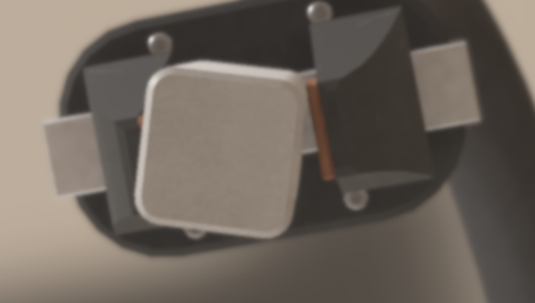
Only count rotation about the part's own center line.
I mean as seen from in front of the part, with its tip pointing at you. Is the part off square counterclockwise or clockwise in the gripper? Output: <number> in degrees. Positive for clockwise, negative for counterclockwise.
18

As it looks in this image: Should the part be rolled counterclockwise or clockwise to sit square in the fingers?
Counterclockwise

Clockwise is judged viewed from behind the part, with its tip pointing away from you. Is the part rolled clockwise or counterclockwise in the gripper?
Counterclockwise

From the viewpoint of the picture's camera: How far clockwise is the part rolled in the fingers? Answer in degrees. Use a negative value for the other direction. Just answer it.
18
